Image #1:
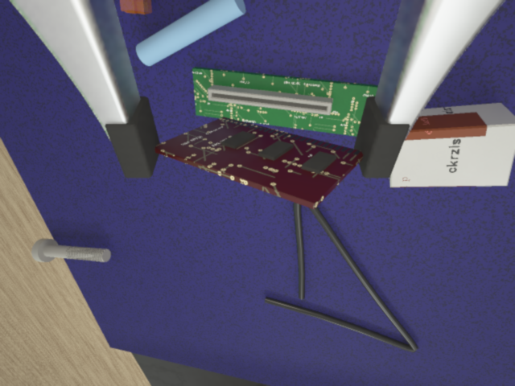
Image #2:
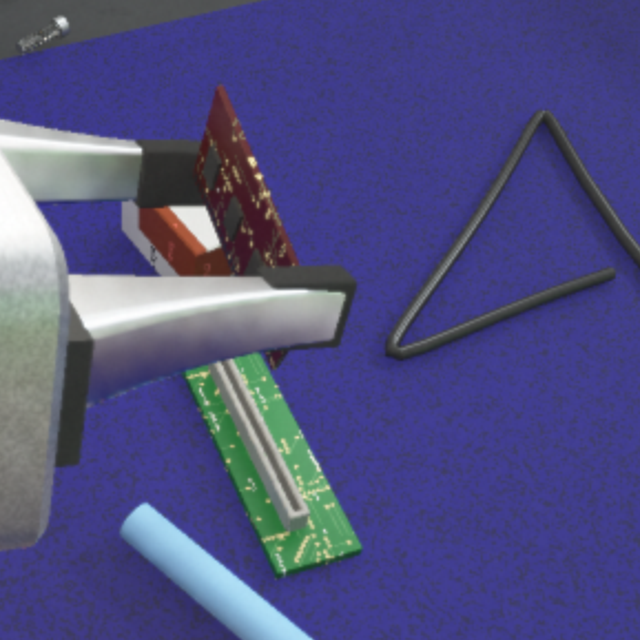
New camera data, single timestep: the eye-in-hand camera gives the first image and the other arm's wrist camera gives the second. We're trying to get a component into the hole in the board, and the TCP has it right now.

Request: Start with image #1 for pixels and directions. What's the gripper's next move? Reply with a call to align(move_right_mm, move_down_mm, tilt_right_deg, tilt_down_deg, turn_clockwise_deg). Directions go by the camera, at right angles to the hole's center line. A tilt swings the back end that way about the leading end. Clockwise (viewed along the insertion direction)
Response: align(-17.7, 4.3, 19, 2, 2)
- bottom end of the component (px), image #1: (286, 134)
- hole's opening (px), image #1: (266, 101)
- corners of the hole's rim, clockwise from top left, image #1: (211, 93), (326, 106), (325, 110), (212, 97)
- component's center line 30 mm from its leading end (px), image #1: (232, 167)
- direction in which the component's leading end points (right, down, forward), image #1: [0.57, -0.43, 0.71]
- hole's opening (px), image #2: (257, 427)
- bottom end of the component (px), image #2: (233, 269)
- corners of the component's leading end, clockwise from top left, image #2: (193, 178), (199, 176), (276, 366), (270, 368)
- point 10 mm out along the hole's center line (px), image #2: (261, 405)
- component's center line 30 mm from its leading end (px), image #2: (260, 204)
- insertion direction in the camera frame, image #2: [-0.03, 0.59, 0.81]
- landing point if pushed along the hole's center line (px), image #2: (217, 384)
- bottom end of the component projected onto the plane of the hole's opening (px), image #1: (305, 95)
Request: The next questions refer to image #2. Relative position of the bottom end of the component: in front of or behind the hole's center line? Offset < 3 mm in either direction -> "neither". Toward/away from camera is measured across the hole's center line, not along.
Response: behind
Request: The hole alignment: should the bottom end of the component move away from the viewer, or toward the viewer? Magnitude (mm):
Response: toward, 13.0 mm
